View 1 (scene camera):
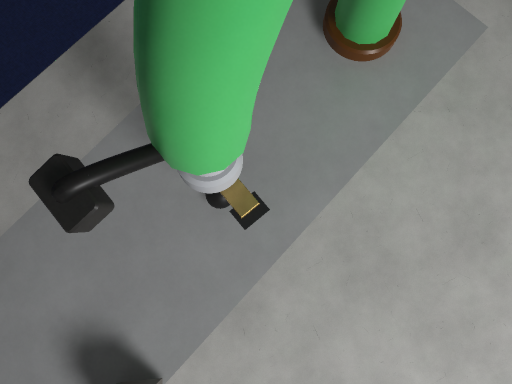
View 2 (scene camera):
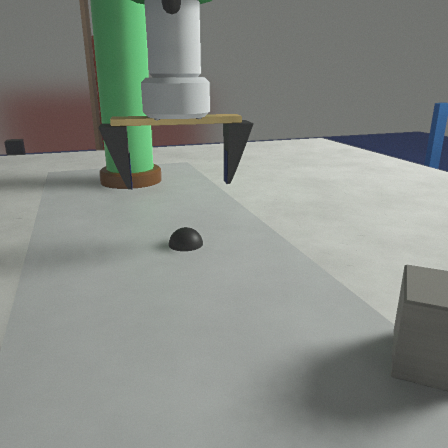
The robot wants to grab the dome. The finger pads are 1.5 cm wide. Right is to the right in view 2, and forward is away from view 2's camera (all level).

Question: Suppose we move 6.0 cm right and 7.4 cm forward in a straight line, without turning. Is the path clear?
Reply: Yes.
